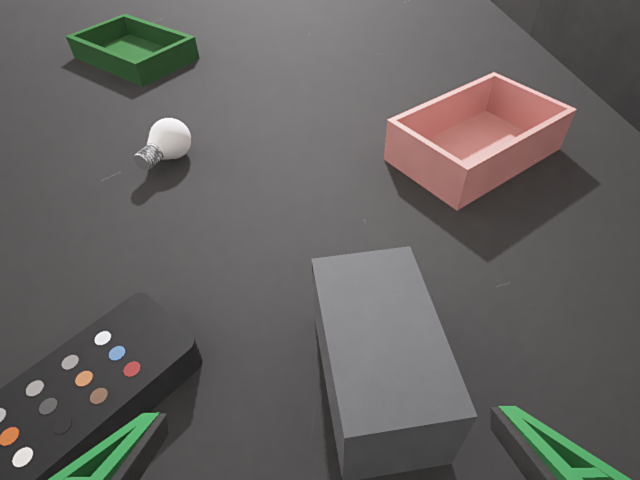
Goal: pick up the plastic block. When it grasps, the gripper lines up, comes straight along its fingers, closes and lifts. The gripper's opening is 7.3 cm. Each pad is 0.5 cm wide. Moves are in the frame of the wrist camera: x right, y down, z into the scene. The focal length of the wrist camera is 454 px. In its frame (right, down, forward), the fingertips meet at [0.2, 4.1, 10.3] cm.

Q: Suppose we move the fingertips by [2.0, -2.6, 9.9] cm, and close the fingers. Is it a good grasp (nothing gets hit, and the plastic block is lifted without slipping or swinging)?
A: Yes

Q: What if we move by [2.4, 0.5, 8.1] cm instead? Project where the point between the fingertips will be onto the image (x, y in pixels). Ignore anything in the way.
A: [384, 353]

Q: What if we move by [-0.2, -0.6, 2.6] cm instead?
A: [319, 361]

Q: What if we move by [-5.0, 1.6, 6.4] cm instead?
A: [190, 394]

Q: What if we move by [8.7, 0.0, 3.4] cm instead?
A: [615, 375]

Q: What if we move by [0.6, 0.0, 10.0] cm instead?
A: [338, 331]

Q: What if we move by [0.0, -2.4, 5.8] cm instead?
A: [325, 287]
